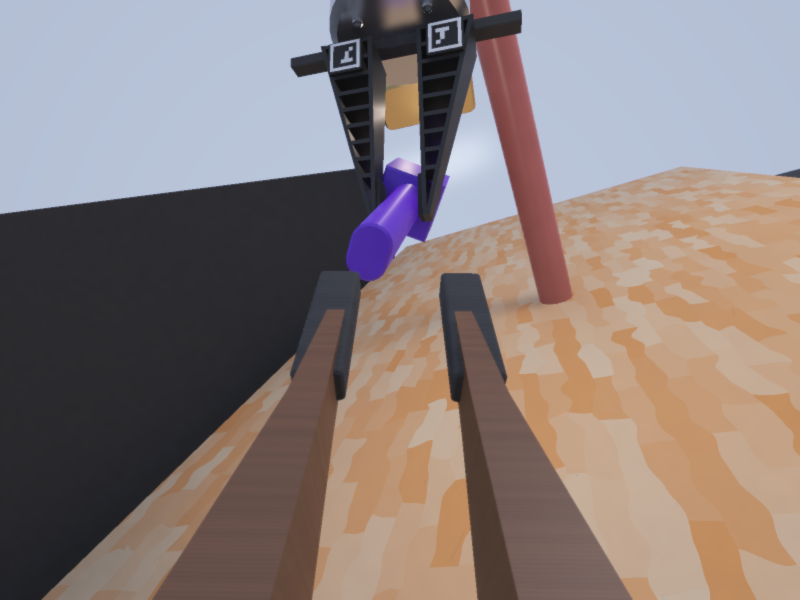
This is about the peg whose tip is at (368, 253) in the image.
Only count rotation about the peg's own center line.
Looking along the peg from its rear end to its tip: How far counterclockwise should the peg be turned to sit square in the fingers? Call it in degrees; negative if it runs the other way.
-26
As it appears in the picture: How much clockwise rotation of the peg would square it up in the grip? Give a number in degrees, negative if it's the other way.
-26
